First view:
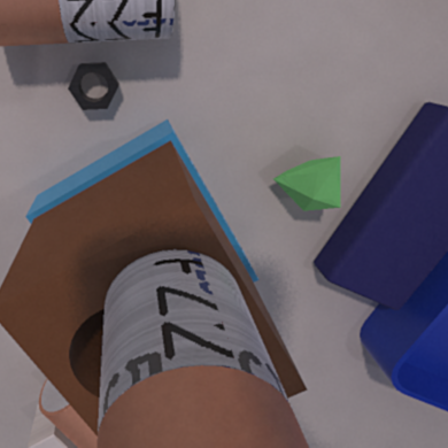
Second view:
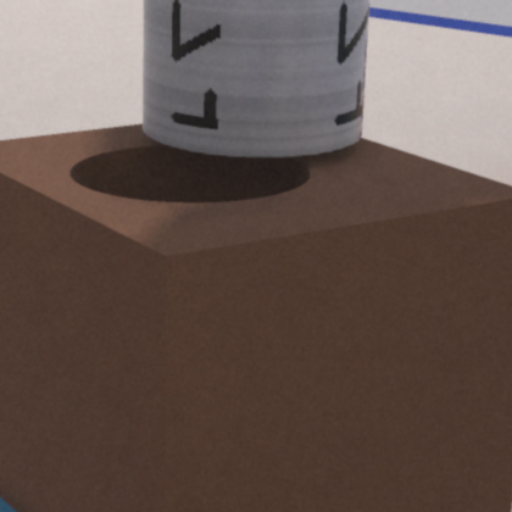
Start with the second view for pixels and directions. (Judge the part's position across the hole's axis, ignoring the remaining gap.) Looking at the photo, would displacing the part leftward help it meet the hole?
Yes
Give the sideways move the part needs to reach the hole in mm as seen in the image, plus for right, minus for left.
-8.9 mm
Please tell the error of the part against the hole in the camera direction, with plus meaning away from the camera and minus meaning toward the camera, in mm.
+17.0 mm
